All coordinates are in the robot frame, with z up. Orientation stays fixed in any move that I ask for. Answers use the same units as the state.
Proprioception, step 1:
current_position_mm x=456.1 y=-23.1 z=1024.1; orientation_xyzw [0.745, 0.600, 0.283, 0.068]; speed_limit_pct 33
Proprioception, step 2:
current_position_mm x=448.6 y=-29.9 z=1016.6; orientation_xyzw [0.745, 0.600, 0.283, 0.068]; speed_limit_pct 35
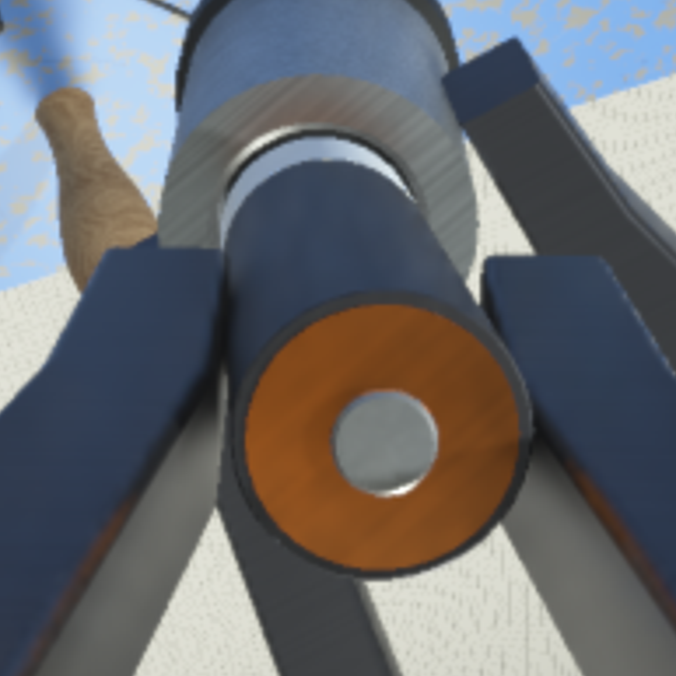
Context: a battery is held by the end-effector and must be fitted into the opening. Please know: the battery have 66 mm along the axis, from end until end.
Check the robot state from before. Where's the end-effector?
x=448.6 y=-29.9 z=1016.6
